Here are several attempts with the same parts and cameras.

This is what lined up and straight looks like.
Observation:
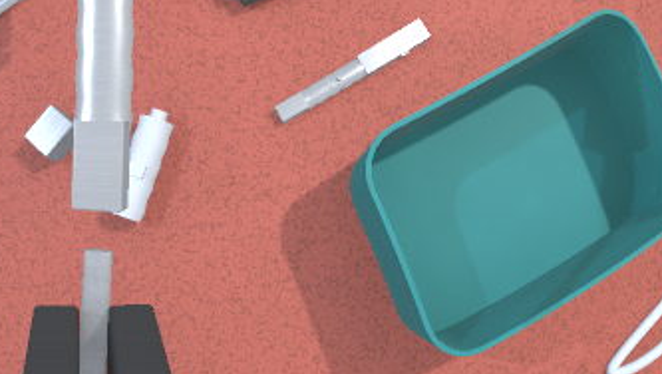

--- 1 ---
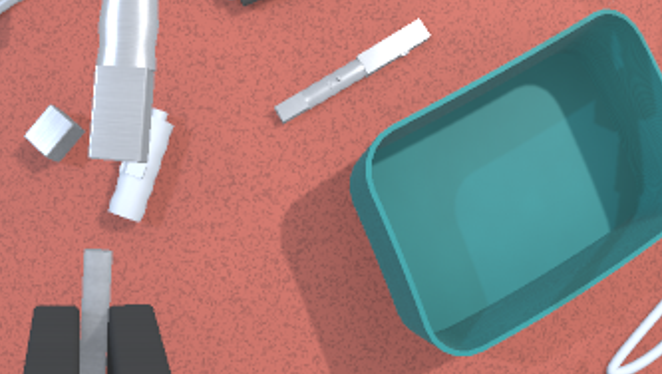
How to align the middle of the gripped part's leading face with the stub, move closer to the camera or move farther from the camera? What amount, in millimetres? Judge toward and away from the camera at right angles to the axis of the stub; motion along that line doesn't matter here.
Farther, 5 mm
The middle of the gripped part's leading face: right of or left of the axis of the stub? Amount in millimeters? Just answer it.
Right, 3 mm
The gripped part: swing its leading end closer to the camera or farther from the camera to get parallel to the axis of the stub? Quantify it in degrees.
Farther, 2°
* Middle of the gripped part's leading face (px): [118, 160]
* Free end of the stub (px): [98, 250]
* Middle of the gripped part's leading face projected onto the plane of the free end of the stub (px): [114, 256]

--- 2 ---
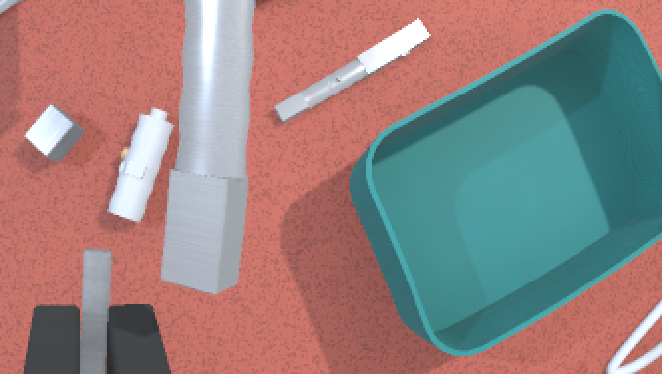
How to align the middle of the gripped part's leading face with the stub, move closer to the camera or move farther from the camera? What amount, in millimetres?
Farther, 26 mm
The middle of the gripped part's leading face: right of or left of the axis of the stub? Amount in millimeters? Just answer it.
Right, 18 mm
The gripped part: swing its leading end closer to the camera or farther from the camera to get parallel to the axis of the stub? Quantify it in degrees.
Closer, 5°
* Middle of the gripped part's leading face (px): [198, 283]
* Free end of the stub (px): [98, 250]
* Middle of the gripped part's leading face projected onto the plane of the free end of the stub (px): [198, 287]

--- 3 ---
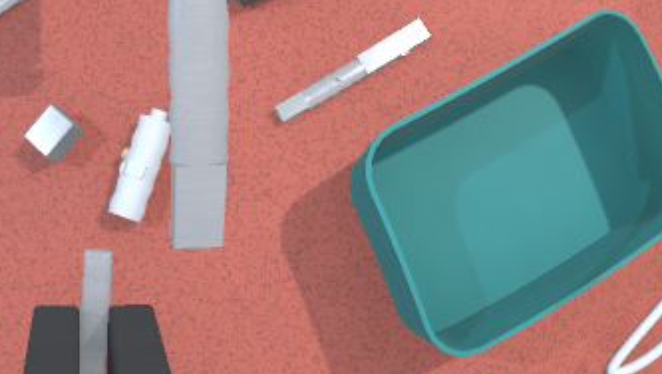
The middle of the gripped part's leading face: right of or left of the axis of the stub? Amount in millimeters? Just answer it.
Right, 19 mm
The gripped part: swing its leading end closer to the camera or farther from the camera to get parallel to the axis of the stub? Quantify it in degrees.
Closer, 15°
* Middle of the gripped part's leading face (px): [196, 241]
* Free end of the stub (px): [98, 250]
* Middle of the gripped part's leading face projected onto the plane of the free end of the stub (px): [195, 251]

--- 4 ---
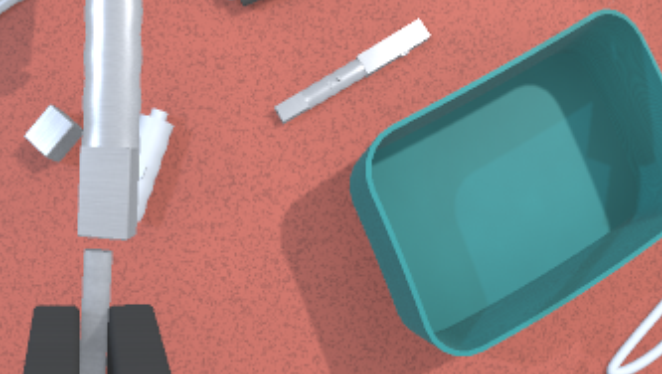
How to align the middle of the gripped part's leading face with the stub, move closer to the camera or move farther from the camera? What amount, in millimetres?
Farther, 2 mm
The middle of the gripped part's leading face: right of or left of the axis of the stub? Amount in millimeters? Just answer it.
Right, 2 mm
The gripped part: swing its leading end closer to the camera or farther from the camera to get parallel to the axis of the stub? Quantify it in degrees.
0°
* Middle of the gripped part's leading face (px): [107, 235]
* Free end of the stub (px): [98, 250]
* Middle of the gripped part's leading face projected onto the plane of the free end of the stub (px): [106, 253]
